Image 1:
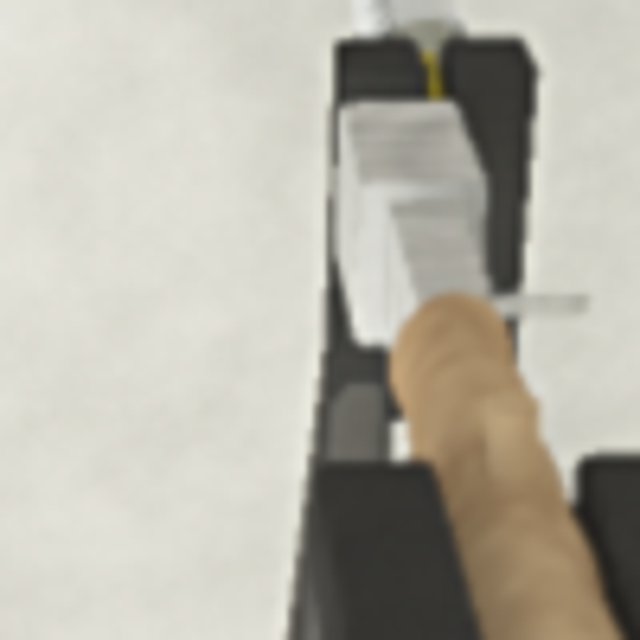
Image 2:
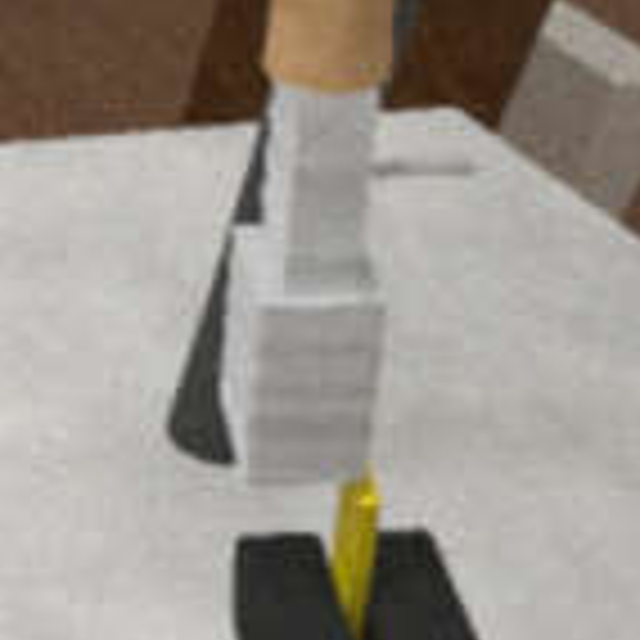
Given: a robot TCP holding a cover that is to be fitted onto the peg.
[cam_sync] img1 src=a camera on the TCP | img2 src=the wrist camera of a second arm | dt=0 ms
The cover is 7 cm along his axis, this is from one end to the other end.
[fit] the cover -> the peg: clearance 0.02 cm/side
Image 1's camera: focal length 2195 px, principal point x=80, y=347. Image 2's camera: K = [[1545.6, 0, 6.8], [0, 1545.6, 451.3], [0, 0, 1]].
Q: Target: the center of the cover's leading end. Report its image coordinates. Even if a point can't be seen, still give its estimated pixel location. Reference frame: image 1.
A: x=393, y=178
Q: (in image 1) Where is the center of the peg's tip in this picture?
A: x=452, y=211
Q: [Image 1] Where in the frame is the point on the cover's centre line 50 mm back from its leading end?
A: x=504, y=531
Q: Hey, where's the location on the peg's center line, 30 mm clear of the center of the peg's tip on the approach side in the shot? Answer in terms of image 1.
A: x=505, y=436
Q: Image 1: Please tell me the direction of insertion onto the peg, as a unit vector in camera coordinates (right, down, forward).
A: [0.02, -0.57, 0.82]
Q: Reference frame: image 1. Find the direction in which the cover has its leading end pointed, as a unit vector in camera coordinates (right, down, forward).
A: [-0.01, -0.49, 0.87]
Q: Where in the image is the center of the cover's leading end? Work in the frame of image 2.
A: x=289, y=437
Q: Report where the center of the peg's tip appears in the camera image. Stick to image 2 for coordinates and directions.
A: x=362, y=474
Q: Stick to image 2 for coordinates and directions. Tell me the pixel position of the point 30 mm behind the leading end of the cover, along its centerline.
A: x=327, y=56
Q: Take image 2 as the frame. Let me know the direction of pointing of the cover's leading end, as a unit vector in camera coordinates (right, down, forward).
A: [0.01, 0.84, 0.54]
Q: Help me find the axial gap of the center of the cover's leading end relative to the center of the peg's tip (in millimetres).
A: 1 mm
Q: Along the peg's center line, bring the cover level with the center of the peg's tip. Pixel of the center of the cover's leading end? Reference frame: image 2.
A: x=288, y=446
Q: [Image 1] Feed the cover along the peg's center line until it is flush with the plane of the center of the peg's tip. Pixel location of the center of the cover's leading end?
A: x=392, y=172
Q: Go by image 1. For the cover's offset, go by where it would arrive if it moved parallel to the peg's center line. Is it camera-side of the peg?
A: Yes.
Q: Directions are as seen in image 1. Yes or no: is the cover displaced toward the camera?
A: Yes
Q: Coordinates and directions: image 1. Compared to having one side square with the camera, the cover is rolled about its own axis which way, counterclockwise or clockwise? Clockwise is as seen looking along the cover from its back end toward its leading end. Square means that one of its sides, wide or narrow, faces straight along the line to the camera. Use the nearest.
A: Clockwise
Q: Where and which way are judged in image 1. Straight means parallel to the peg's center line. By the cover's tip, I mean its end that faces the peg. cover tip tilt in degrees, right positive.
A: -3
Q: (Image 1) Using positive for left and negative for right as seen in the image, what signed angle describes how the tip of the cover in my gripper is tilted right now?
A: 3°
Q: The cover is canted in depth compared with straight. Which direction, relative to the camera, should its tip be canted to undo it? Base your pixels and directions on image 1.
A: Toward the camera
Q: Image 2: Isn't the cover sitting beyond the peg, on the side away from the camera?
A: Yes
